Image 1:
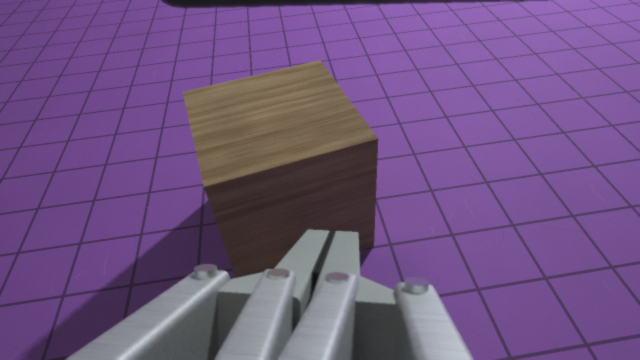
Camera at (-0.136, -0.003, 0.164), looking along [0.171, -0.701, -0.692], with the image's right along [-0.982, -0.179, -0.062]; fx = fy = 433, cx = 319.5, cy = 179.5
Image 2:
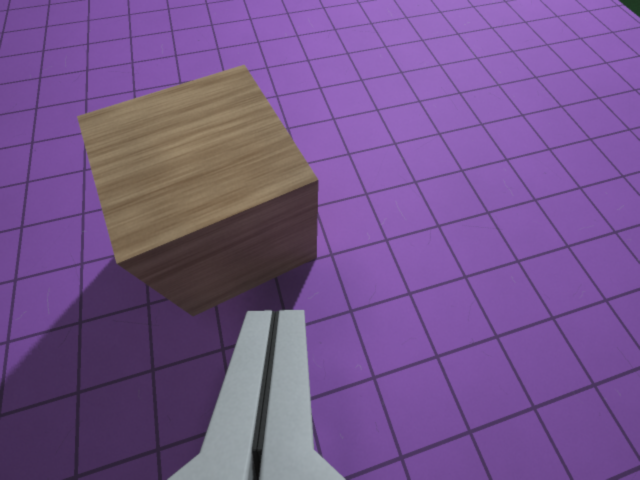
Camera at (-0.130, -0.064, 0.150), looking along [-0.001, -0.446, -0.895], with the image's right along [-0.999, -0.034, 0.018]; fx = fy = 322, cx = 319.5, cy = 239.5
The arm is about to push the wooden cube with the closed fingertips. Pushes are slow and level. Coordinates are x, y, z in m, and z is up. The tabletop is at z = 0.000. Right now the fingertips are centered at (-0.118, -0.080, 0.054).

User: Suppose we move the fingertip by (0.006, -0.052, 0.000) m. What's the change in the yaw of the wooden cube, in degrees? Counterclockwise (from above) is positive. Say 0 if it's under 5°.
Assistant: 19

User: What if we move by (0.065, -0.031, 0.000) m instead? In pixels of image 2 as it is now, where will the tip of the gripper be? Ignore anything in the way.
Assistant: (92, 233)

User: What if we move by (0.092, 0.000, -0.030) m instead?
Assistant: (37, 341)

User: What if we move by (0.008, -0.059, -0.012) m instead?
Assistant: (273, 191)

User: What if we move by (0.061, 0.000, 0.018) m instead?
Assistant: (14, 314)

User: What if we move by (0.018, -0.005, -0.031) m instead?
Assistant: (239, 336)

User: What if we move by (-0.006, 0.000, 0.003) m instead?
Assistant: (298, 335)

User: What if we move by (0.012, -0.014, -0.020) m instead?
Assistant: (253, 305)

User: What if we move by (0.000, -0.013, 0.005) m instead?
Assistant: (279, 287)
